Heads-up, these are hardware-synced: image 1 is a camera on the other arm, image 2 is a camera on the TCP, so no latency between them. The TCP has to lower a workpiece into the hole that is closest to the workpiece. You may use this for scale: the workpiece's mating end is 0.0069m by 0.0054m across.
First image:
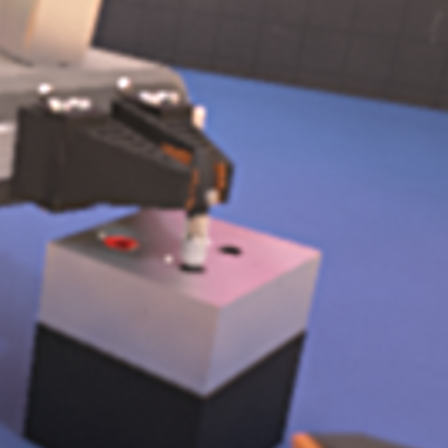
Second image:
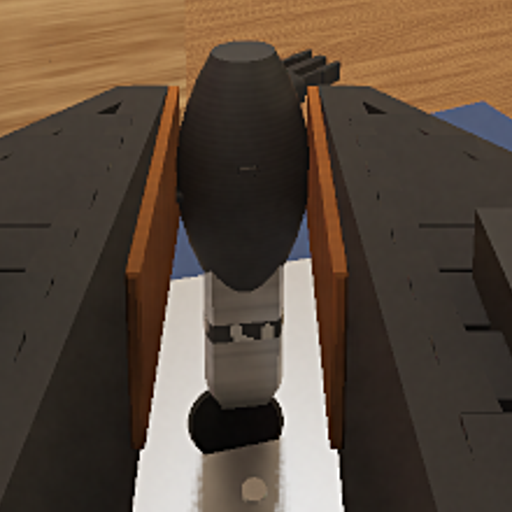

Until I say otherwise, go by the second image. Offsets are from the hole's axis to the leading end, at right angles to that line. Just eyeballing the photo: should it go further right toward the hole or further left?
It should go further left.
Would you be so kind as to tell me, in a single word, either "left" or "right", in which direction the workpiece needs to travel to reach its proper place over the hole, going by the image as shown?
left
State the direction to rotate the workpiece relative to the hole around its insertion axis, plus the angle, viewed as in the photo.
counterclockwise, 7°
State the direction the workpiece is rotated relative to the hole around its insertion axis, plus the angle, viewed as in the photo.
clockwise, 7°
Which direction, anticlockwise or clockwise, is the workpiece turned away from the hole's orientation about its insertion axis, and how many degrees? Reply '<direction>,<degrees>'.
clockwise,7
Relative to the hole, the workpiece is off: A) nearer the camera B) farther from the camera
B
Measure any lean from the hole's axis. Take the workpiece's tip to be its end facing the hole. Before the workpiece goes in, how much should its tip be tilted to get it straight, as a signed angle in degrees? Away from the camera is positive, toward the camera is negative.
-5°
